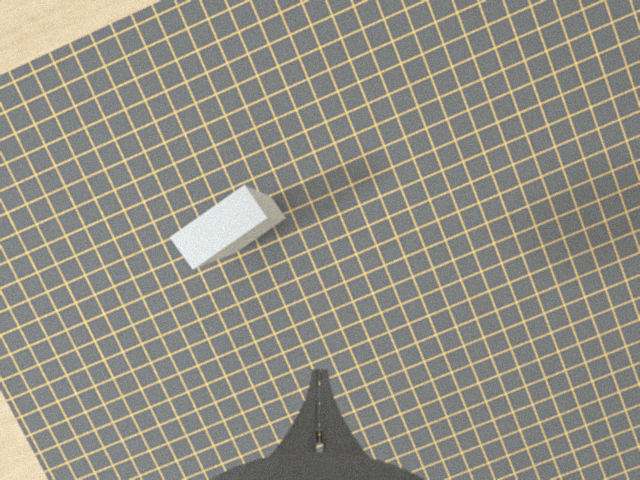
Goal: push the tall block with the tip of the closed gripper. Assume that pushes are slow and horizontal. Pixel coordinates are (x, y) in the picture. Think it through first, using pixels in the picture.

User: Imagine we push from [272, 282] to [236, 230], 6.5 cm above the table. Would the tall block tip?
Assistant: Center of mass: [239, 225]
The push is 6.5 cm up, and the edge of the base is 1.3 cm past the center of mass.
Tipping takes table friction over about 0.2, and most tables have more.
Answer: Yes
